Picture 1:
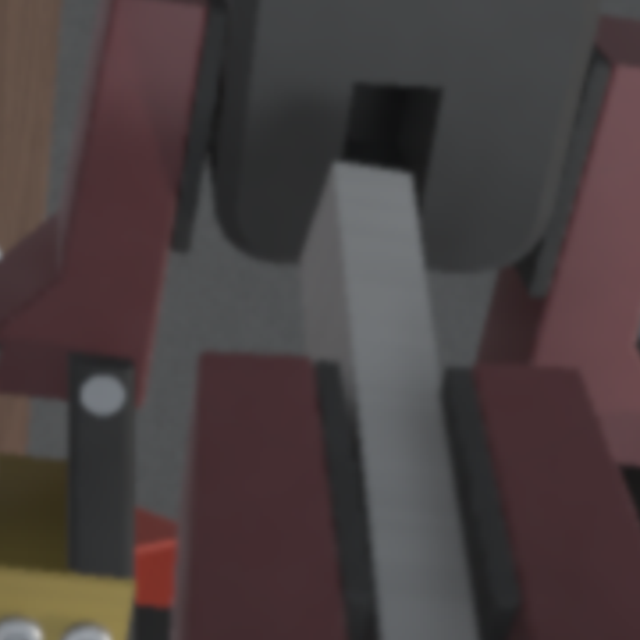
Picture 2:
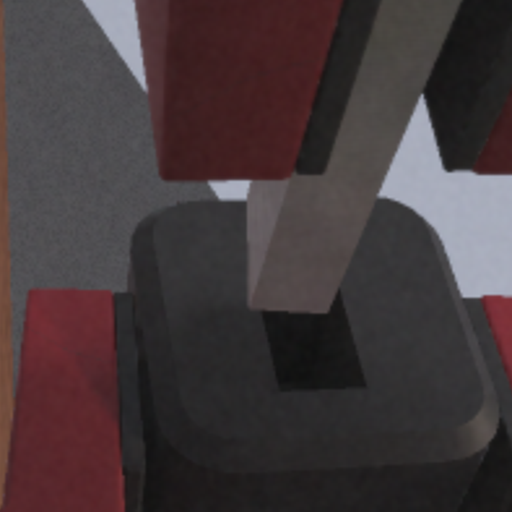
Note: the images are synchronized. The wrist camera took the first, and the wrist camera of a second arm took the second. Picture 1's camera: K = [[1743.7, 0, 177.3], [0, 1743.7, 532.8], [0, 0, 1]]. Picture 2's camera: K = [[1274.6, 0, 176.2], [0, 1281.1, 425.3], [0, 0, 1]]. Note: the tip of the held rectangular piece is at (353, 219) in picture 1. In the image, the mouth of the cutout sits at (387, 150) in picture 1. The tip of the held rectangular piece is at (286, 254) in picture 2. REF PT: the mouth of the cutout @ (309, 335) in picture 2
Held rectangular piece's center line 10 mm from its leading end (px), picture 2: (307, 190)
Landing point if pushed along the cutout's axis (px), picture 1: (338, 156)
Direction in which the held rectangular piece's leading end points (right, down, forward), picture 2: [-0.11, 0.42, 0.90]
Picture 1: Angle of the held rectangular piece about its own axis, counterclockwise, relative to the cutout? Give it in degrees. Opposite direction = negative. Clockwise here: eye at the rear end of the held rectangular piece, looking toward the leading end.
-7
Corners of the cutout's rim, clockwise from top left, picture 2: (255, 286), (338, 283), (367, 387), (279, 391)
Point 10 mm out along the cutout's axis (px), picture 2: (328, 266)
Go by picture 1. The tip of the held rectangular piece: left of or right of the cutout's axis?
Left
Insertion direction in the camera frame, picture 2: [-0.10, 0.60, 0.80]
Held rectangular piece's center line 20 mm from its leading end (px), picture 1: (370, 373)
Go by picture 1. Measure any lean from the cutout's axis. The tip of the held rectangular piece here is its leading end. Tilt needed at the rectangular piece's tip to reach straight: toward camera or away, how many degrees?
Away, 11°
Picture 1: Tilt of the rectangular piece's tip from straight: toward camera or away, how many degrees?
Toward, 11°
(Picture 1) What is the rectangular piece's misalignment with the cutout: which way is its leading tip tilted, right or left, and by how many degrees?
Right, 5 degrees
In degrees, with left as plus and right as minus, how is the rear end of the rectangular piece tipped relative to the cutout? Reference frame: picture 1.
+5°
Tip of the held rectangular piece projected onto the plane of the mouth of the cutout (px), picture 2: (265, 344)
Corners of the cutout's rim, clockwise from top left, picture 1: (353, 81), (444, 87), (420, 215), (333, 210)
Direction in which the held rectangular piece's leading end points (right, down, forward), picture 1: [-0.01, -0.77, 0.63]
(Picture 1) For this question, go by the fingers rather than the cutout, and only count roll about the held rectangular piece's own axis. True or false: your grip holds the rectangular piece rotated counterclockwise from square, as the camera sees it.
False
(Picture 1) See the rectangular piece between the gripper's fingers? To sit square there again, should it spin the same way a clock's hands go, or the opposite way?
It should spin the opposite way to a clock's hands, by 7°.
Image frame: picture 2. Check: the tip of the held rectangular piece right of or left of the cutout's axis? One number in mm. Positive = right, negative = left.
-4.1
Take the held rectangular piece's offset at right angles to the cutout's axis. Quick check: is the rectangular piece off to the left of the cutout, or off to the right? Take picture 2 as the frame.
It's off to the left.
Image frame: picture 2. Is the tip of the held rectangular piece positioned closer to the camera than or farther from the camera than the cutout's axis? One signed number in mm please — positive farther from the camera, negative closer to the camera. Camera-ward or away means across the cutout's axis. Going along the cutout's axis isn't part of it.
-2.6
